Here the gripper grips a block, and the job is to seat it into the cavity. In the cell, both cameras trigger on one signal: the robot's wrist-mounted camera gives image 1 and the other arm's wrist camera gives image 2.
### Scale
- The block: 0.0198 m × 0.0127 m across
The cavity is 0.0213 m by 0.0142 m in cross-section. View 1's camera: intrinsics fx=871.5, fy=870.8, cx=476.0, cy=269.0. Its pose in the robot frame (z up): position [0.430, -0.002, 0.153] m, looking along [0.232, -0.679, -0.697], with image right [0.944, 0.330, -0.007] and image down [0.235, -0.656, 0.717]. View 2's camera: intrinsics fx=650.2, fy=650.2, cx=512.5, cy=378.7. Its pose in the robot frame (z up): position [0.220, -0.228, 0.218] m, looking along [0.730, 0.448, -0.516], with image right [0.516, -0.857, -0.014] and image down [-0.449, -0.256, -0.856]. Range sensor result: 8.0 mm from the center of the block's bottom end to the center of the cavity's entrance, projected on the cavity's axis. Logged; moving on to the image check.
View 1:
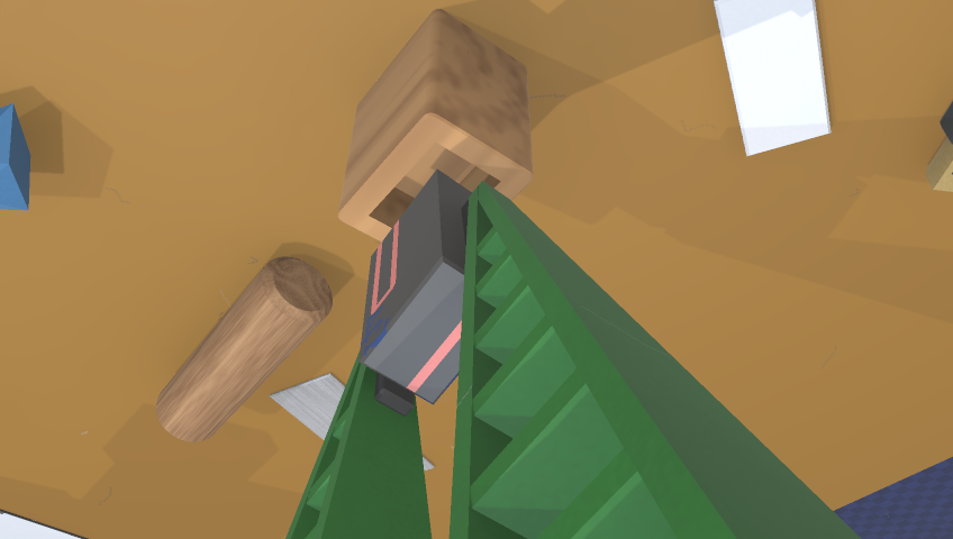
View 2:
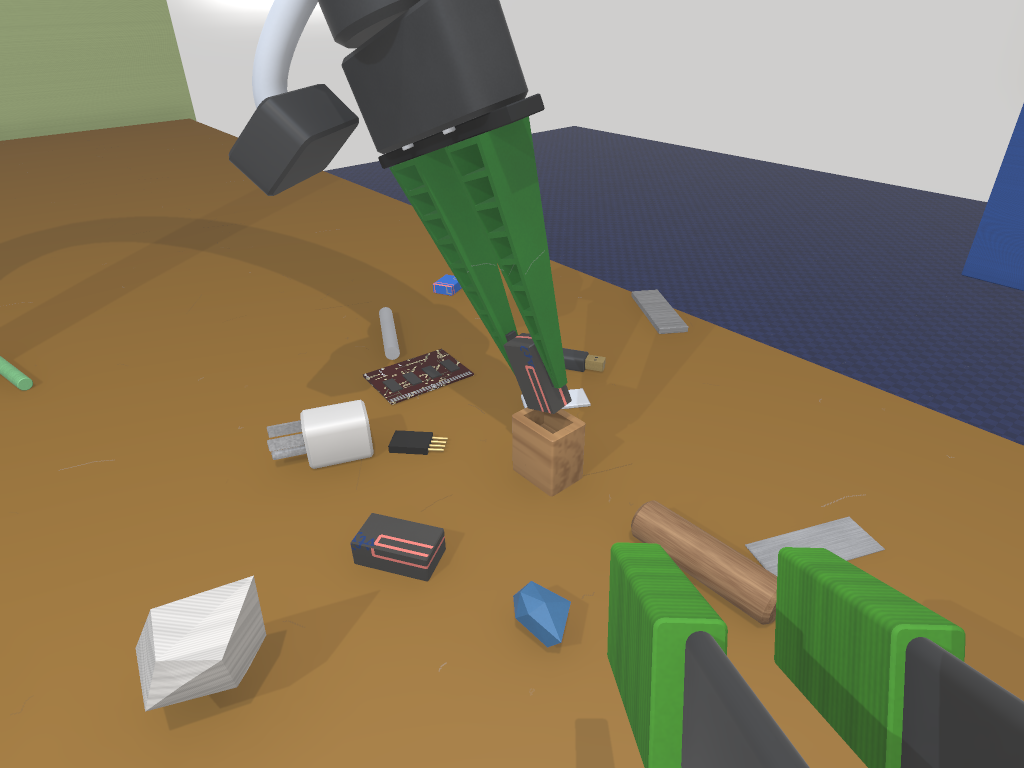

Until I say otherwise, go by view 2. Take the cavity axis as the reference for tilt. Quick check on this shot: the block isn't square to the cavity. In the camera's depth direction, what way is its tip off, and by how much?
Toward the camera, 7°

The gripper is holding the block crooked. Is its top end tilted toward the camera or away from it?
away

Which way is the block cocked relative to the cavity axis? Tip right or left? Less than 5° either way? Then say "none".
right

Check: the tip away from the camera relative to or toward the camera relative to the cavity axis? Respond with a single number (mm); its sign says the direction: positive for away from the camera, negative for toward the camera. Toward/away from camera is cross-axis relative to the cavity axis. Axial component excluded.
0.2
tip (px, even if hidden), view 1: (433, 231)
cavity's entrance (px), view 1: (433, 198)
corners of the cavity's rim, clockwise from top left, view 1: (435, 142), (501, 181), (431, 249), (368, 215)
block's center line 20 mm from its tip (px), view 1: (435, 282)
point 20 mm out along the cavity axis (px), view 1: (428, 279)
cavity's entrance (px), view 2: (548, 418)
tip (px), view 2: (549, 405)
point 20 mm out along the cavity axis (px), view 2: (548, 384)
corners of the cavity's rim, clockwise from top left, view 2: (523, 415), (543, 404), (573, 422), (552, 433)
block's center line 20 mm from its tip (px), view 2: (536, 369)
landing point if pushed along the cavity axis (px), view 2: (549, 418)
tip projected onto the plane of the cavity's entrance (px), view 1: (435, 201)
